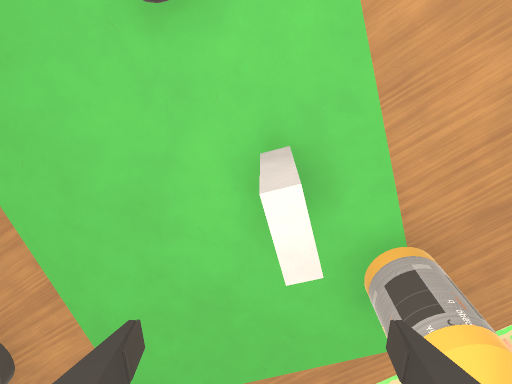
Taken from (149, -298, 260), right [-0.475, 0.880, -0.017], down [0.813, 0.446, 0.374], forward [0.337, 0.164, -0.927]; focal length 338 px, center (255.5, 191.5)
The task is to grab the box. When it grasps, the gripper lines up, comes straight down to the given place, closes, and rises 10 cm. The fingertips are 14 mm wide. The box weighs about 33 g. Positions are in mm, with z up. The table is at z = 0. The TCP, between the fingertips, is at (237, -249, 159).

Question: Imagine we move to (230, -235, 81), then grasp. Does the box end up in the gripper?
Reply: Yes.

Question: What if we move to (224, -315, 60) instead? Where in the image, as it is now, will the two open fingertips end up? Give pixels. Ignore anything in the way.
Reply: (102, 157) and (256, 155)
